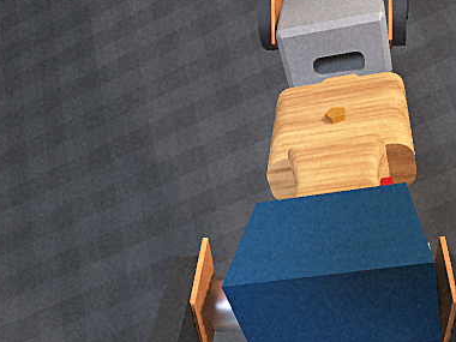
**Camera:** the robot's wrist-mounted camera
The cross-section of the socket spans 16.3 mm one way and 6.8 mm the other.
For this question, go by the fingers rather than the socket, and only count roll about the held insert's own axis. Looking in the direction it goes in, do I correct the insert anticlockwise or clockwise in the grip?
clockwise

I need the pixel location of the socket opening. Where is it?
[338, 64]

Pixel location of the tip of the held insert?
[341, 81]

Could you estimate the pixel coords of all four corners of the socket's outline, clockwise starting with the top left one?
[311, 59], [363, 50], [366, 69], [315, 78]

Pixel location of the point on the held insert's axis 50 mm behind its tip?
[341, 185]

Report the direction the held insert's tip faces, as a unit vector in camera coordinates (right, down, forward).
[0.03, -0.70, 0.72]

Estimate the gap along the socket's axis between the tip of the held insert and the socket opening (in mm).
11.3 mm

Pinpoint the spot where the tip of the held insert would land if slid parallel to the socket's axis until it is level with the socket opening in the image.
[341, 63]

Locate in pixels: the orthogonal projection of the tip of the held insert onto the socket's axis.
[338, 82]
